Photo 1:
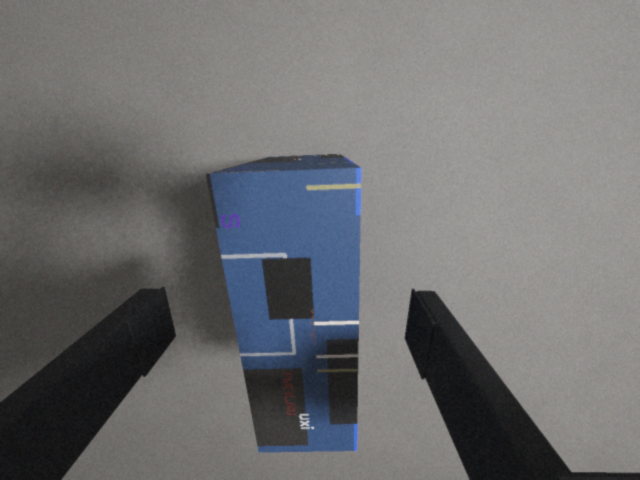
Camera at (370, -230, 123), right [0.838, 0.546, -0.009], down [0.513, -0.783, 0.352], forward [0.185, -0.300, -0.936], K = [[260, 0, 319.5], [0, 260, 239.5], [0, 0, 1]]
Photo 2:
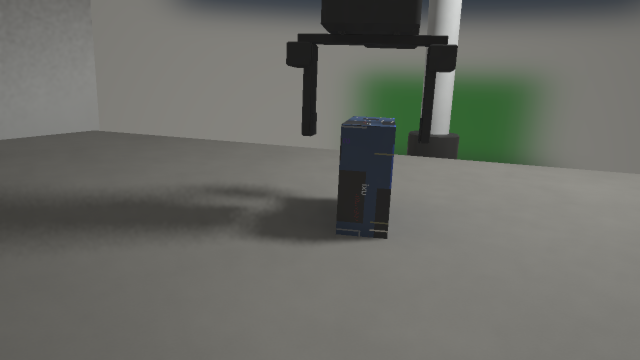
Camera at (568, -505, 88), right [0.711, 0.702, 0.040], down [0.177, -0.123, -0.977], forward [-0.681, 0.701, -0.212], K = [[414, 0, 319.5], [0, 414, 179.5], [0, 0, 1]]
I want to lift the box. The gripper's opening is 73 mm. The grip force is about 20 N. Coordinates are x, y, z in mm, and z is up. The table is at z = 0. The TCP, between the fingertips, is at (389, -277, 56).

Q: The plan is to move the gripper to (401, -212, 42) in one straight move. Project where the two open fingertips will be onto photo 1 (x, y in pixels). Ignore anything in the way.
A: (321, 148) and (571, 149)

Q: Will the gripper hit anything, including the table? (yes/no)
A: yes

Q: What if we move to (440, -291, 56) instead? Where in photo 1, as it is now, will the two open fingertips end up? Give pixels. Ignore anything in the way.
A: (290, 403) and (493, 406)
